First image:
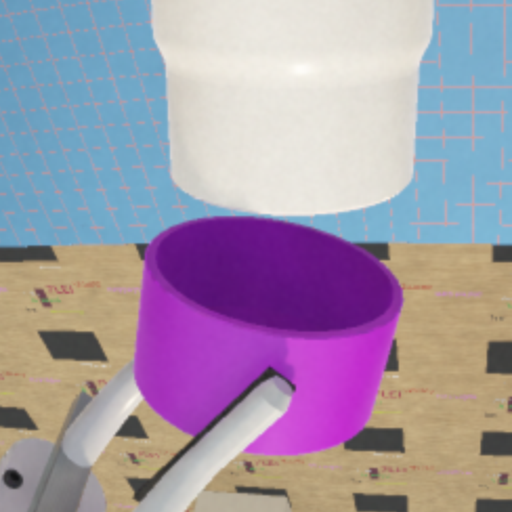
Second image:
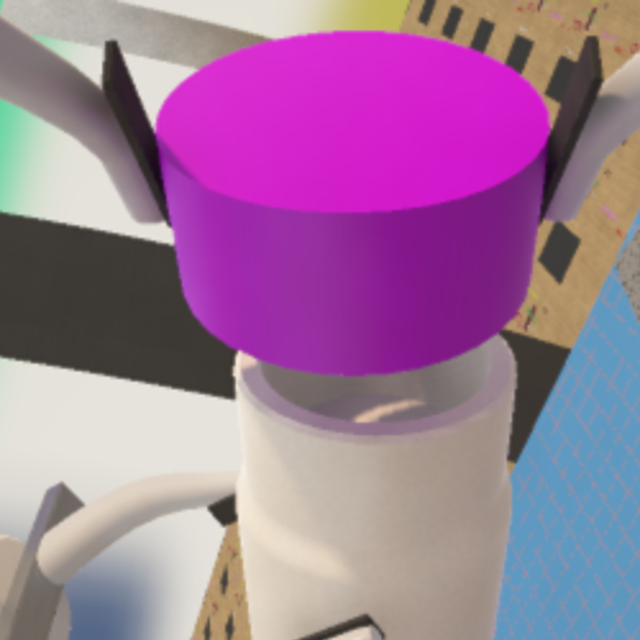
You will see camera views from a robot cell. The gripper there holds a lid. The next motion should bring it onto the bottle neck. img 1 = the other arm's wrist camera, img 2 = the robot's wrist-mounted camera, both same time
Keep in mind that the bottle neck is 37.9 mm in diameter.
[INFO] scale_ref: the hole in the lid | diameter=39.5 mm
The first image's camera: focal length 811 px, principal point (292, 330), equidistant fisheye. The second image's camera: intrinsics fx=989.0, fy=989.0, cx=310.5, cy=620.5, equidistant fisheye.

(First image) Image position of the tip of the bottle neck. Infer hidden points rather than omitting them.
(292, 172)
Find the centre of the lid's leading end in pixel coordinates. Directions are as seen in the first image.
(276, 268)
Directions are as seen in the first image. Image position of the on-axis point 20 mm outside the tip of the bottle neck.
(291, 284)
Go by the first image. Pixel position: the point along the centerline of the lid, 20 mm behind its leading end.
(256, 369)
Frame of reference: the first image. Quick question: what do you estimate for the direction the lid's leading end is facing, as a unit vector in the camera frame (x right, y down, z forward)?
[0.18, -0.85, -0.49]
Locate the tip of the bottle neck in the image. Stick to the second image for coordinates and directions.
(375, 355)
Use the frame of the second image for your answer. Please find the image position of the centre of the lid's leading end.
(355, 259)
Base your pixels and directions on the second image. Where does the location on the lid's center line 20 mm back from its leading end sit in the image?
(352, 118)
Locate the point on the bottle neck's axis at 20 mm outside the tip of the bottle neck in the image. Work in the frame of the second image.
(376, 220)
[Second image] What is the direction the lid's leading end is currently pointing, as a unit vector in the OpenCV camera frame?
[0.05, 0.53, 0.84]
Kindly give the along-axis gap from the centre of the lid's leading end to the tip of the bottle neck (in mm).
15.7 mm
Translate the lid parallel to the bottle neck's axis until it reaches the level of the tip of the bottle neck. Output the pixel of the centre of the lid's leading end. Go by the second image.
(356, 365)
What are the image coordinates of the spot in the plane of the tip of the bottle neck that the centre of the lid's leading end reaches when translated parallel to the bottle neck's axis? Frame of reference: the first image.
(275, 177)
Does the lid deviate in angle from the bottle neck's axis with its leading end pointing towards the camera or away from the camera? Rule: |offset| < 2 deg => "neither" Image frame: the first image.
neither
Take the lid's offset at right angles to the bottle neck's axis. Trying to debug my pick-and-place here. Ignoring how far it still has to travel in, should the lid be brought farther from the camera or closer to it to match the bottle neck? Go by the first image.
Farther
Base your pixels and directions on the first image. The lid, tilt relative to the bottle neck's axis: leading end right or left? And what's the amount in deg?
Right, 10 deg
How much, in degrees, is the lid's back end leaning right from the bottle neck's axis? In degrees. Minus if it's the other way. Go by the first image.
-10
